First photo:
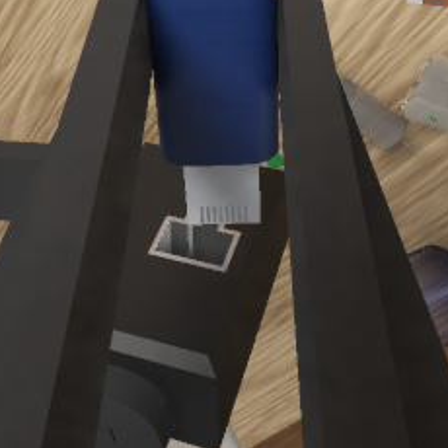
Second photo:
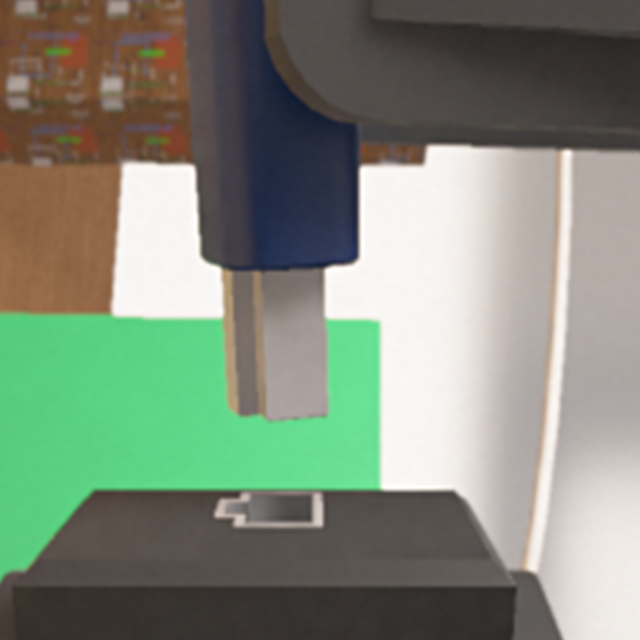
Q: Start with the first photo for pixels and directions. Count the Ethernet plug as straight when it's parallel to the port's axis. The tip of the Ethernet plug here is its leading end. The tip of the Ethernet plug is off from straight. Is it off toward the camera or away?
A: toward
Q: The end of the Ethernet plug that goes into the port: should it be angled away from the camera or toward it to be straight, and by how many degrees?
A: Away from the camera, 2.2°
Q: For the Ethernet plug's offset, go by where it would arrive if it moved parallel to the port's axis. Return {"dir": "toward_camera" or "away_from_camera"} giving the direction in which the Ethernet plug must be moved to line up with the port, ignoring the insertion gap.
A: {"dir": "away_from_camera"}
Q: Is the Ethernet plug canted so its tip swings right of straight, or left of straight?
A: Right
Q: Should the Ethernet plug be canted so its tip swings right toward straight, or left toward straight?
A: Left
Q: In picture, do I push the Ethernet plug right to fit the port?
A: No
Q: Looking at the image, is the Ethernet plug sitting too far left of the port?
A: No
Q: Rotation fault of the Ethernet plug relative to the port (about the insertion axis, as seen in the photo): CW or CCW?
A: CCW
